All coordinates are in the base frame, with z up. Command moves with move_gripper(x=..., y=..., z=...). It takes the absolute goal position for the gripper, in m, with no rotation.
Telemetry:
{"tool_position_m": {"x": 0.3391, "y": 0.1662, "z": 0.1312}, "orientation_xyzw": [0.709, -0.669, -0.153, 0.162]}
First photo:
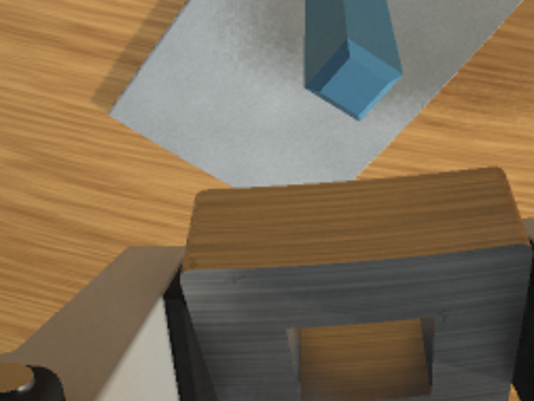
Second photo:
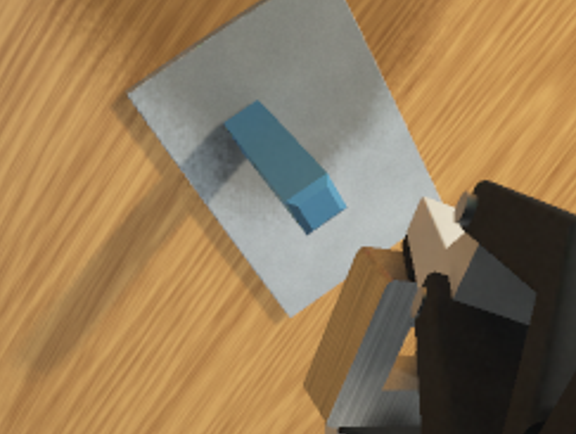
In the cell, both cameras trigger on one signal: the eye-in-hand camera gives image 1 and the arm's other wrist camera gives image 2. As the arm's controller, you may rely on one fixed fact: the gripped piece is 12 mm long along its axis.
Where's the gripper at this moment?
{"x": 0.3391, "y": 0.1662, "z": 0.1312}
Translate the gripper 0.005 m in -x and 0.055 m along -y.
move_gripper(x=0.3341, y=0.1112, z=0.1312)
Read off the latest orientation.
[0.709, -0.669, -0.153, 0.162]
